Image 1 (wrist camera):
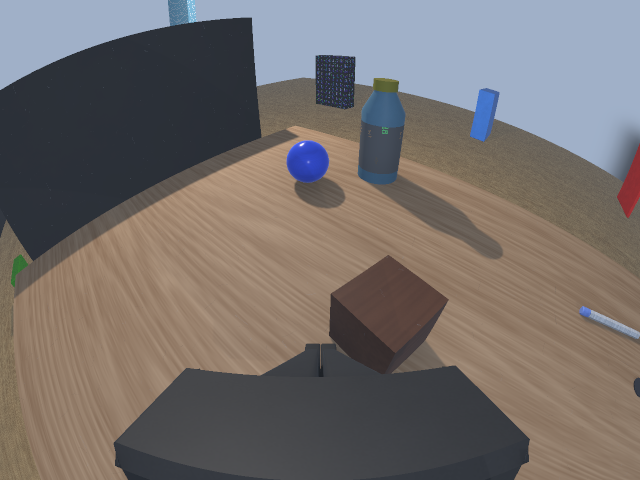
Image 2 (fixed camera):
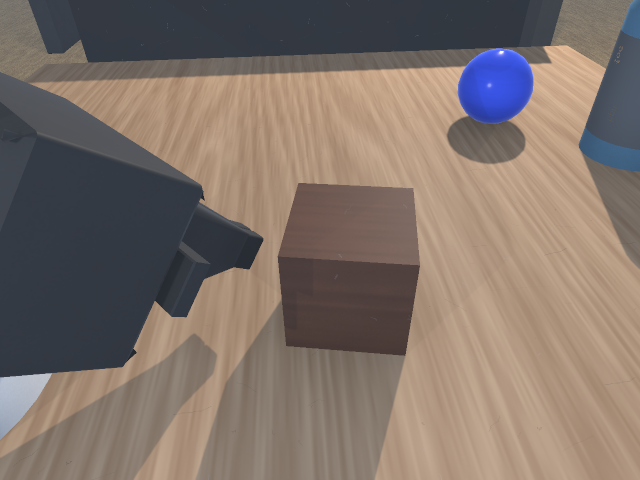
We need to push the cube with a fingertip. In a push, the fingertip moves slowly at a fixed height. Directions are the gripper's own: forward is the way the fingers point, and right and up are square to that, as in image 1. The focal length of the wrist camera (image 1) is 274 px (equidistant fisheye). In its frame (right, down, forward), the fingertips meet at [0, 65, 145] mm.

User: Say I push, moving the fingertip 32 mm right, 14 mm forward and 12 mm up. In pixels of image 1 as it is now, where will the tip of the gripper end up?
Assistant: [372, 326]

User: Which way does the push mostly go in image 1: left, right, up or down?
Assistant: right

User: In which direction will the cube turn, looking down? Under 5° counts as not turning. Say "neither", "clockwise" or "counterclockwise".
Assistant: neither

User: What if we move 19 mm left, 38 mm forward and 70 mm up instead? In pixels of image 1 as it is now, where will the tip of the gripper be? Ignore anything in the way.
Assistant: [291, 231]
